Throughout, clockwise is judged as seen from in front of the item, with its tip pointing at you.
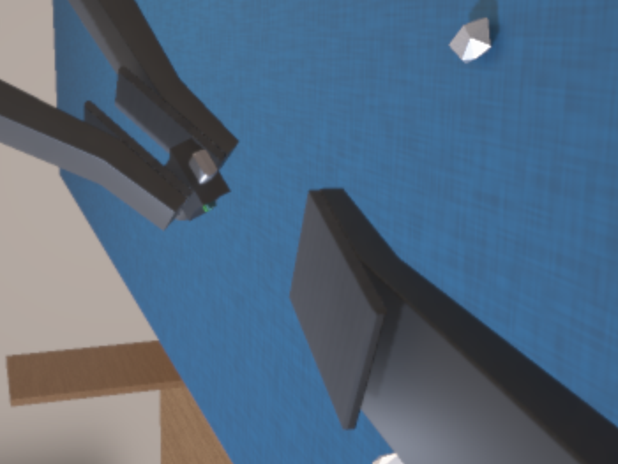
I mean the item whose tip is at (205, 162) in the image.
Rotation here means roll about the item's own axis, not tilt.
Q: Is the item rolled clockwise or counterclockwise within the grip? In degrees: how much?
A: clockwise, 19°
